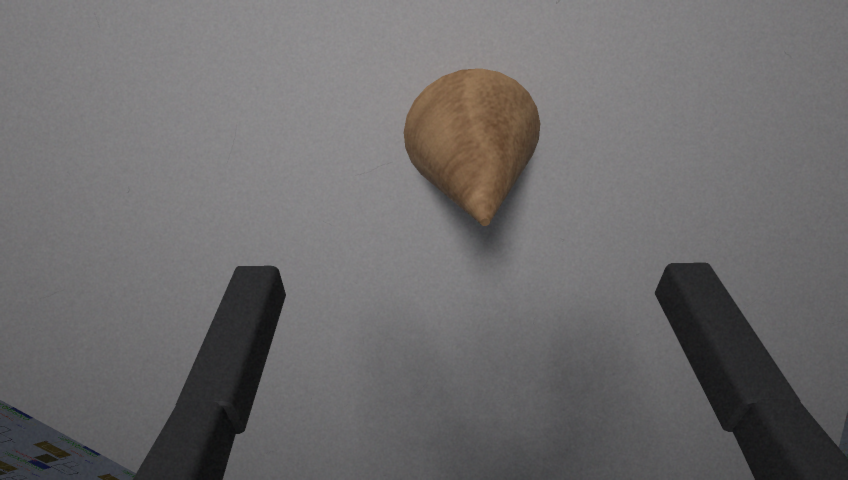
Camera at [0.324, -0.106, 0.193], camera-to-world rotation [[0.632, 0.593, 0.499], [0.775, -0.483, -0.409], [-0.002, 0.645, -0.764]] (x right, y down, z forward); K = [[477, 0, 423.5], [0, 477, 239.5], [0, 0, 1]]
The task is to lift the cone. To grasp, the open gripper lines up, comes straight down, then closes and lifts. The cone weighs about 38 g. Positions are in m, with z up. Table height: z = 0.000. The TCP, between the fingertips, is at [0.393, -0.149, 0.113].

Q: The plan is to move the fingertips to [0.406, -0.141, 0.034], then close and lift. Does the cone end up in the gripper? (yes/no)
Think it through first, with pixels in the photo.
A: Open fingertips: [372, 140] and [612, 138]
Their height above the table: 0.034 m
Way in: clear.
The fingers overlap it by 0.004 m from their tips.
They meet a corner or a slope.
That's too steep for friction to hold.
Answer: no

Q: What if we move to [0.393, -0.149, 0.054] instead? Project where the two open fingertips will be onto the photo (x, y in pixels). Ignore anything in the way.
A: [323, 155] and [592, 152]

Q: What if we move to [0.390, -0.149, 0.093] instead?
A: [293, 221] and [626, 218]

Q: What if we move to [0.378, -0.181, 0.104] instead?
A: [168, 281] and [505, 278]
